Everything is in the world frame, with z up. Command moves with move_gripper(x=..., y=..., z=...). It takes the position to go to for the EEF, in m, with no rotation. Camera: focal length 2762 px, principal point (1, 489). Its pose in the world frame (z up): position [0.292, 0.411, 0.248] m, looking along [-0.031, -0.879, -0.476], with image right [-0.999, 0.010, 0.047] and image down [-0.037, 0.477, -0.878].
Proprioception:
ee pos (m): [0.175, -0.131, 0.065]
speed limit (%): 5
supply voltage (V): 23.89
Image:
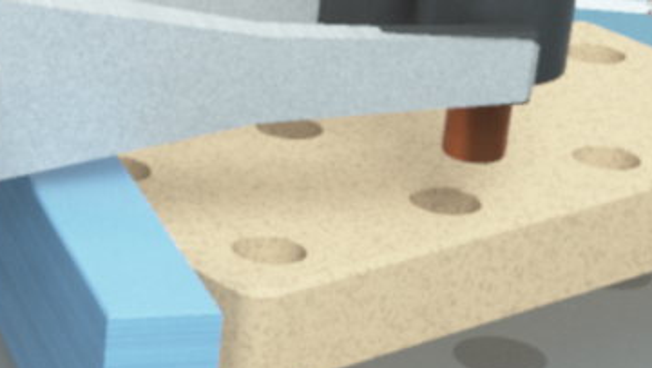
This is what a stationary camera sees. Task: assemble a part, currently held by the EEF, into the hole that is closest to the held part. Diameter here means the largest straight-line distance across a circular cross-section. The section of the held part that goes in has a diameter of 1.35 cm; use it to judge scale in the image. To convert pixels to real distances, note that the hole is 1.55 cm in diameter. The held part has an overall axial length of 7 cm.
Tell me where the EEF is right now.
[0.175, -0.131, 0.065]
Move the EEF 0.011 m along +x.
move_gripper(x=0.186, y=-0.131, z=0.065)
